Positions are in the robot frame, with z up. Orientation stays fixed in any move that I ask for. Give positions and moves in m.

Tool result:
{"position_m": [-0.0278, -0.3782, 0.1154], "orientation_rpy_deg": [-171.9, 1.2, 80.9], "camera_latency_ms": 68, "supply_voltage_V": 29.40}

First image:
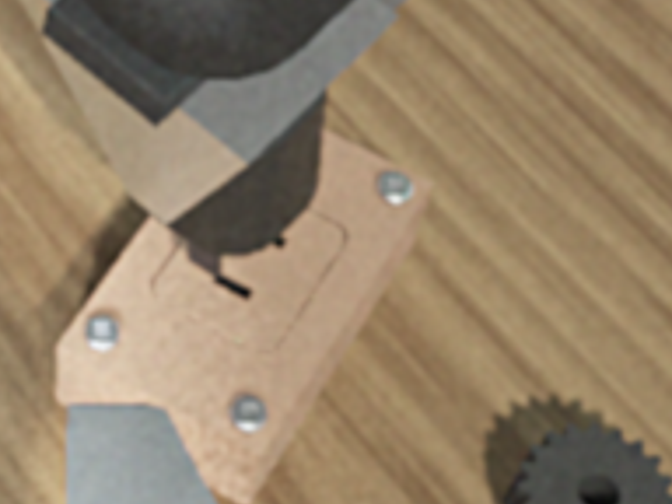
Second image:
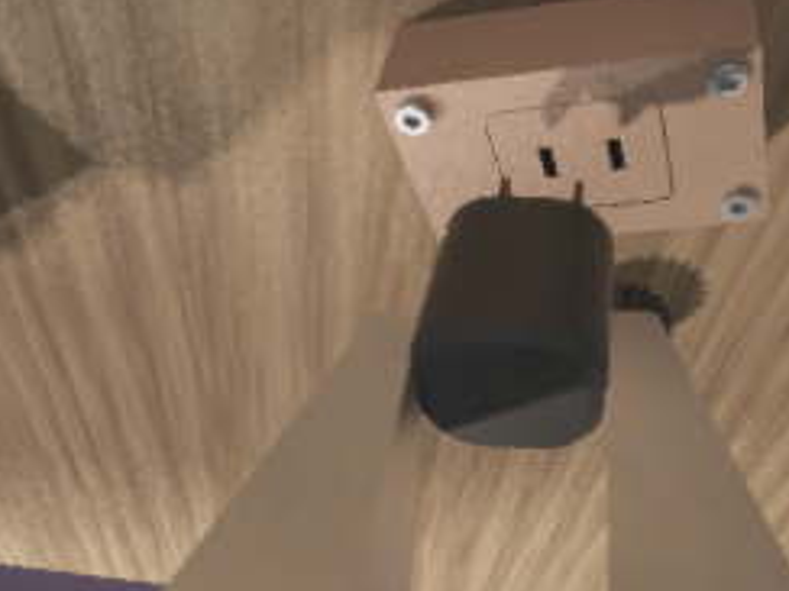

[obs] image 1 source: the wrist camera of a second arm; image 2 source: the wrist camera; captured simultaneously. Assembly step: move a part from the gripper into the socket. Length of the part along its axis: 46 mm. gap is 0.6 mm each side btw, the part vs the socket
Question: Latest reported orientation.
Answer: [-171.9, 1.2, 80.9]
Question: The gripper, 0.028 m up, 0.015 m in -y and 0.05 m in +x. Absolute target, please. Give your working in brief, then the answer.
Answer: Now at [-0.0278, -0.3782, 0.1154]
Move by [0.0500, -0.0150, 0.0280]
x: -0.0278 + 0.0500 = 0.0222
y: -0.3782 - 0.0150 = -0.3932
z: 0.1154 + 0.0280 = 0.1434
Answer: [0.0222, -0.3932, 0.1434]
